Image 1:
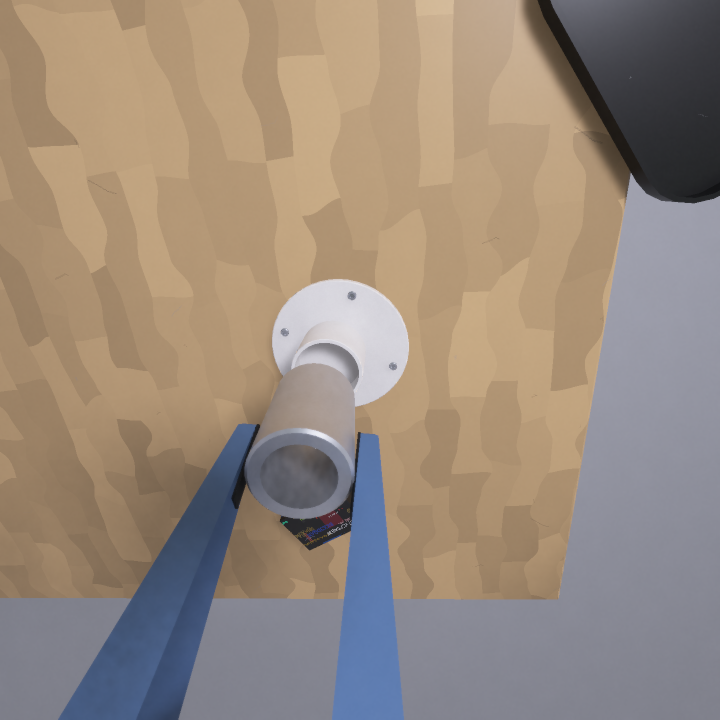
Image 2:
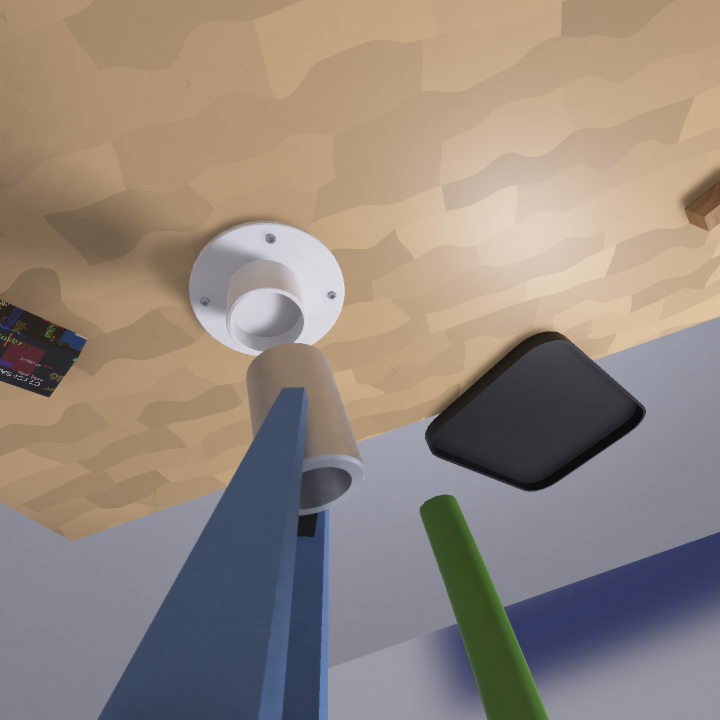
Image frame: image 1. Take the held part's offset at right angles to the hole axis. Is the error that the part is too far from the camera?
No
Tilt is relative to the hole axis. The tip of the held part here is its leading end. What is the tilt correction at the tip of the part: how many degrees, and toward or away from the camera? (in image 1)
4° toward the camera
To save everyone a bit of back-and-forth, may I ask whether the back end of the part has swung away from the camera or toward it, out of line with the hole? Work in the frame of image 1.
Toward
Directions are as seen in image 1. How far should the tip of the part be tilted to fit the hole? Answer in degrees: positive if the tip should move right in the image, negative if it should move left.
+3°
